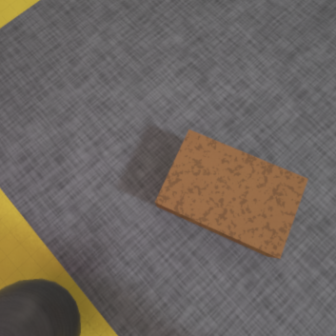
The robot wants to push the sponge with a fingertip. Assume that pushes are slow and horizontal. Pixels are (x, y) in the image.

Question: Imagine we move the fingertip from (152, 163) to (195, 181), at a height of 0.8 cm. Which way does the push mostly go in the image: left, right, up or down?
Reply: right

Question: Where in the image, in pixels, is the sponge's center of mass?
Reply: (228, 193)

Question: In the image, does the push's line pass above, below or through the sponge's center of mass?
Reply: Through it

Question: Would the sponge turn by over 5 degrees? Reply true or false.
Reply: false
